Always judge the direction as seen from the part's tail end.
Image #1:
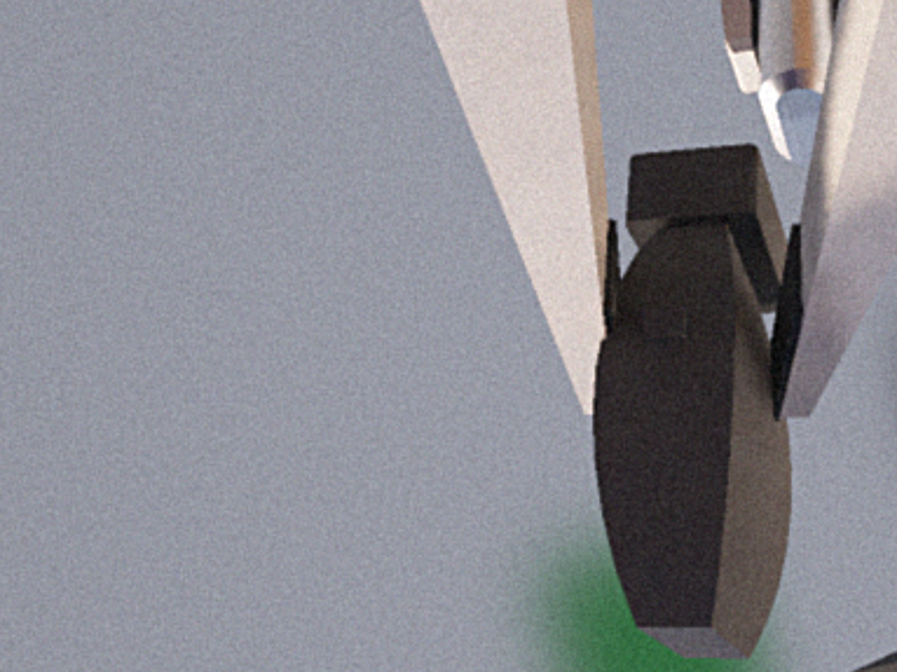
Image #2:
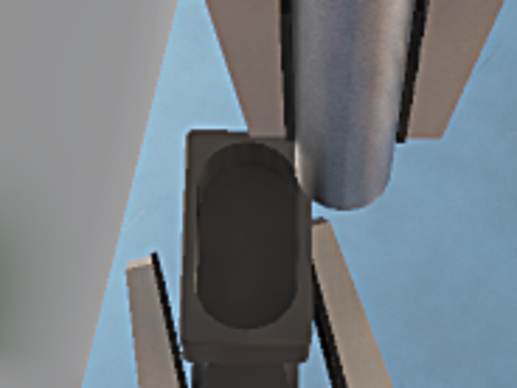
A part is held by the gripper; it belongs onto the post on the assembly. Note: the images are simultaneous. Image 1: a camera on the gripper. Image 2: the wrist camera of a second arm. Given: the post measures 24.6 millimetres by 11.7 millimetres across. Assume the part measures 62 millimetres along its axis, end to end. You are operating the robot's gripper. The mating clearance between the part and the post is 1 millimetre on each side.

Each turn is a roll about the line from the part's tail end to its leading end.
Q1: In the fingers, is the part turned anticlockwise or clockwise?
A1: anticlockwise
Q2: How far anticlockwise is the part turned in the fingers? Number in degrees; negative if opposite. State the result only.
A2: 13.9
